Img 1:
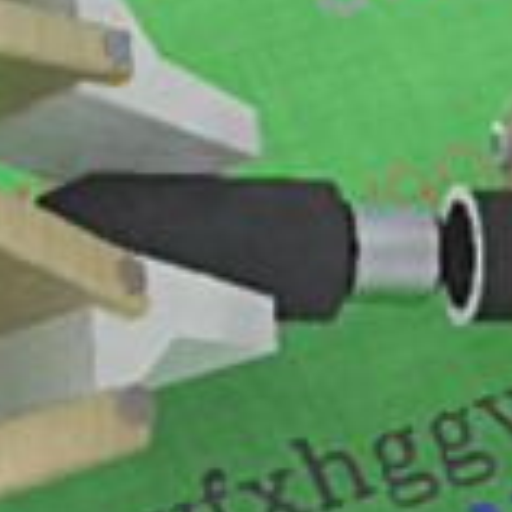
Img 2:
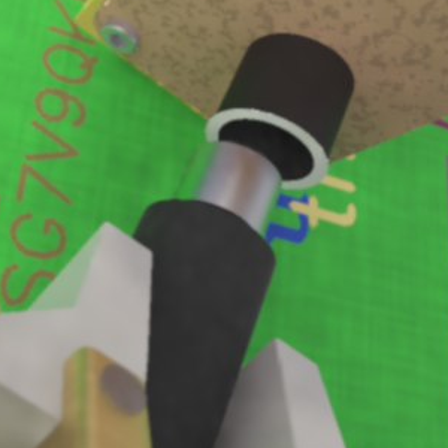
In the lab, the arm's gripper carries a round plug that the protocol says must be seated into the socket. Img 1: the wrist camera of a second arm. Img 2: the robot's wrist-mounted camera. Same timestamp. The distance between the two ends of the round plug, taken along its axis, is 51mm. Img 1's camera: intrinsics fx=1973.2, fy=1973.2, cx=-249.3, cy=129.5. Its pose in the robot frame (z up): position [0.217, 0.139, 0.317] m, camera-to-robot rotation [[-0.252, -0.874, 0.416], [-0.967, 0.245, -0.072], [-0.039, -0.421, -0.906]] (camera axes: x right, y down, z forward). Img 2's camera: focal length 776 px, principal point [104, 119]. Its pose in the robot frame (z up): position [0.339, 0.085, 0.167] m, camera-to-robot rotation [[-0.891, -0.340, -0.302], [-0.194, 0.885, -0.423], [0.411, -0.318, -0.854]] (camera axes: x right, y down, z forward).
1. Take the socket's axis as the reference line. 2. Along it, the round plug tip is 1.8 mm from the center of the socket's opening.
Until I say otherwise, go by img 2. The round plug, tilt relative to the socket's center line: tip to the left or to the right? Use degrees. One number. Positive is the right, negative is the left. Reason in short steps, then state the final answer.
Tip at [240, 161]
30 mm back along its center line: [163, 349]
If it were straight, that would be at [156, 350]
The difference has a component of 6.1 px to the right
At about 8.25 px/mm, that's 6.1 / 8.25 = 0.7 mm
Its rear end leans asin(0.7 / 30) = 1° that way, so its tip points to the left
So: -1
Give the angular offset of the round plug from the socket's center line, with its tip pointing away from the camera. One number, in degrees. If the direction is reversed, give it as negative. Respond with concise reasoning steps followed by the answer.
Tip at [240, 161]
30 mm back along its center line: [163, 349]
If it were straight, that would be at [156, 350]
The difference has a component of 3.6 px nearer to the camera
At about 2.36 px/mm, that's 3.6 / 2.36 = 1.5 mm
Its rear end leans asin(1.5 / 30) = 3° that way, so its tip points further from the camera
So: +3
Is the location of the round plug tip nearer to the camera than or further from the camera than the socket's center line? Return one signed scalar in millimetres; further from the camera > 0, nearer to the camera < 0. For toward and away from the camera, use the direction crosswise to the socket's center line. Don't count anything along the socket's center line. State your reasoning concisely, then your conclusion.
Img 2: tip at [240, 161], socket at [265, 150]
Img 1: tip at [436, 253], socket at [459, 254]
Let g be the gap along the axis, d the offset away from img 2's camera, and s the offset to the right in img 2
s ≈ -2.6 mm
In img 2 it looks 2.8 mm out along the axis: 0.84 g + 0.54 d + 0.01 s = 2.8
In img 1 it looks -0.1 mm across the axis (down is positive): 0.71 d + 0.7 s = -0.1
Solving: g = 1.8 mm, d = 2.4 mm
So: +2.4
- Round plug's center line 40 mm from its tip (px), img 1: [124, 245]
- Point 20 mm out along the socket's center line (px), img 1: [298, 253]
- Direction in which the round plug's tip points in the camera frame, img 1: [1.00, 0.03, 0.01]
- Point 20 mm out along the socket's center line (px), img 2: [213, 271]
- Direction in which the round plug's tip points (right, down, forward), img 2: [0.41, -0.74, 0.54]
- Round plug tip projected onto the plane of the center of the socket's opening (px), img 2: [244, 151]
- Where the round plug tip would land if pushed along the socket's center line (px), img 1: [450, 253]
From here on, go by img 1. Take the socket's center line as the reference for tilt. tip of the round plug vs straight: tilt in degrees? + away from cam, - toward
+3°
